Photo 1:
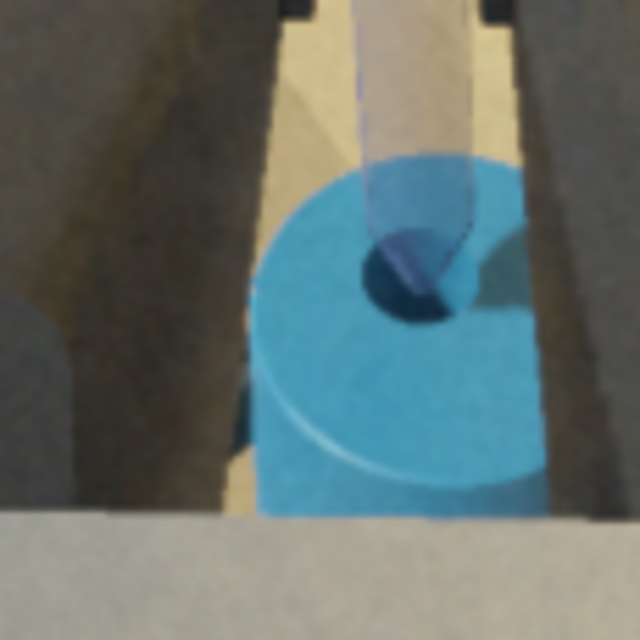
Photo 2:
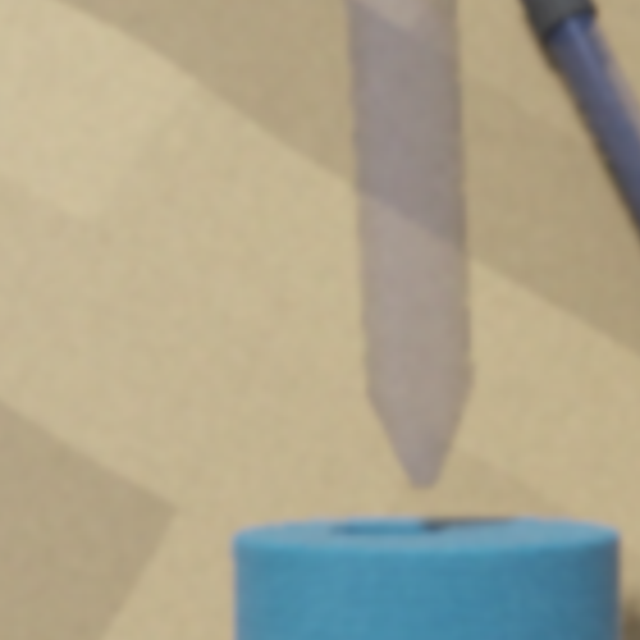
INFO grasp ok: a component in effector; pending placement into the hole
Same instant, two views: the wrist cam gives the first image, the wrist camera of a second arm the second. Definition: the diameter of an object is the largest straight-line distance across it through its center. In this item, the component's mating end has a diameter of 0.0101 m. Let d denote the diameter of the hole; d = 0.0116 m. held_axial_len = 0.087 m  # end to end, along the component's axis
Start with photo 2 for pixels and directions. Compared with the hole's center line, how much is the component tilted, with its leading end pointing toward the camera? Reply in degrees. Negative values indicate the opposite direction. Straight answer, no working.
-2

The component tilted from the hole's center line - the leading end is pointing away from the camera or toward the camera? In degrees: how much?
2° away

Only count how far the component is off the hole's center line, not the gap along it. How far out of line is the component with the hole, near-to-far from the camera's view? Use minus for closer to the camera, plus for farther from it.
-3.4 mm

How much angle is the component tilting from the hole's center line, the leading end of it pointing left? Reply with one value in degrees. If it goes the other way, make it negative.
-2
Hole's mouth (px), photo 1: (420, 274)
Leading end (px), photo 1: (423, 283)
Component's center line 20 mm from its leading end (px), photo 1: (416, 123)
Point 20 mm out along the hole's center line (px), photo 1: (424, 119)
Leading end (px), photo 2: (423, 485)
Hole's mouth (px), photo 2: (388, 529)
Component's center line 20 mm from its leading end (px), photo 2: (413, 270)
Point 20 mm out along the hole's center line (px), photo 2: (385, 321)
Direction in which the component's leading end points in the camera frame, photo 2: [0.05, 0.99, 0.14]
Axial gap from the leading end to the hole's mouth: 4.4 mm
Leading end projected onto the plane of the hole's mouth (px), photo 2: (424, 532)
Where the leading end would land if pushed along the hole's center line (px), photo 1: (422, 317)

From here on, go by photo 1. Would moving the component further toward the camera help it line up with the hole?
No

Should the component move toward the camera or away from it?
away

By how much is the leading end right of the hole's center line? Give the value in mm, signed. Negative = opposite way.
0.3
